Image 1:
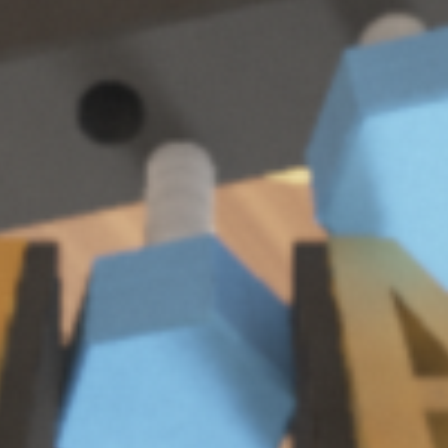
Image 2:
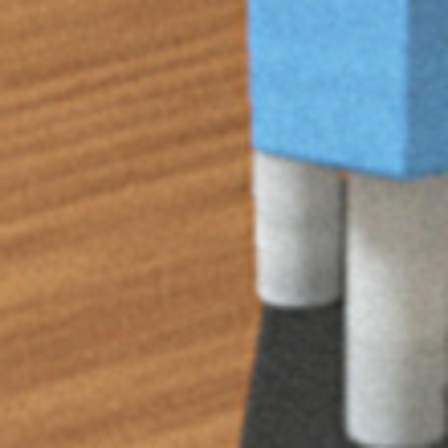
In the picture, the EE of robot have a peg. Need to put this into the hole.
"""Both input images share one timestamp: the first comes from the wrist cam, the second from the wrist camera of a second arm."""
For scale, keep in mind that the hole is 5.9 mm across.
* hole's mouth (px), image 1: [110, 113]
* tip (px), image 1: [180, 172]
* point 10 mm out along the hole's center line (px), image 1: [104, 162]
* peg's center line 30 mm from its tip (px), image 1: [176, 351]
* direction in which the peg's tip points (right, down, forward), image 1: [0.06, -0.51, 0.86]
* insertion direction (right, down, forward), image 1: [0.06, -0.51, 0.86]
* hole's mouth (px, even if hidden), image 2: [395, 268]
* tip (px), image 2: [300, 290]
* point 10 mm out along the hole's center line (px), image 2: [397, 121]
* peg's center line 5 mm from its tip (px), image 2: [298, 217]
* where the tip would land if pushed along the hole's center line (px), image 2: [300, 292]
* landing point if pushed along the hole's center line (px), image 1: [180, 171]

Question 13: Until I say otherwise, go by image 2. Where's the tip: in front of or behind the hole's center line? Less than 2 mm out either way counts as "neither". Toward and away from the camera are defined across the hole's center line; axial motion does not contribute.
in front

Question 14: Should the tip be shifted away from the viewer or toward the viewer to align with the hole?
away
